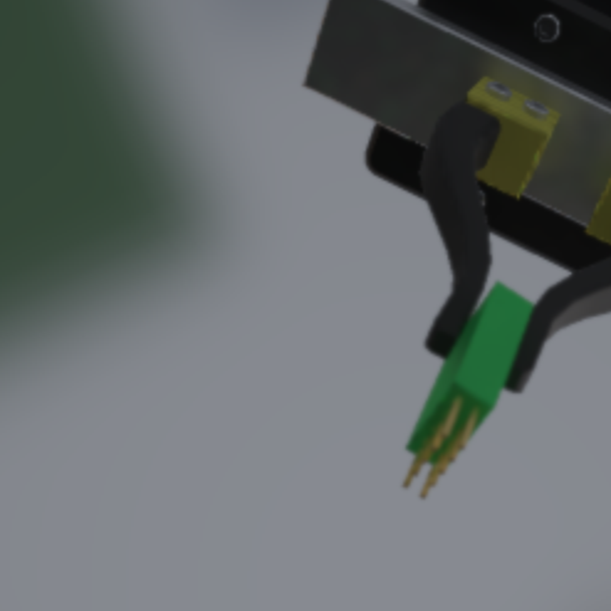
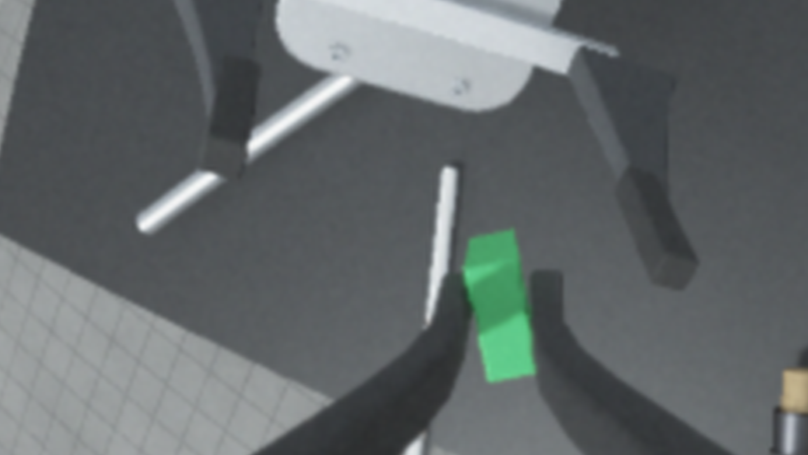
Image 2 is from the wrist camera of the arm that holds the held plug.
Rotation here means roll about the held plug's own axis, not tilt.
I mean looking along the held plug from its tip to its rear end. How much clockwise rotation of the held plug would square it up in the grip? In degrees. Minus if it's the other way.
-9
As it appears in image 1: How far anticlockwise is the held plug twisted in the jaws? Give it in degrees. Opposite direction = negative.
-9
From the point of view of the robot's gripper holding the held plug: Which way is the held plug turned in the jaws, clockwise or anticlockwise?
anticlockwise
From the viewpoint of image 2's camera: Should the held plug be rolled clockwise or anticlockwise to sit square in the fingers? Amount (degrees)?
9 degrees clockwise
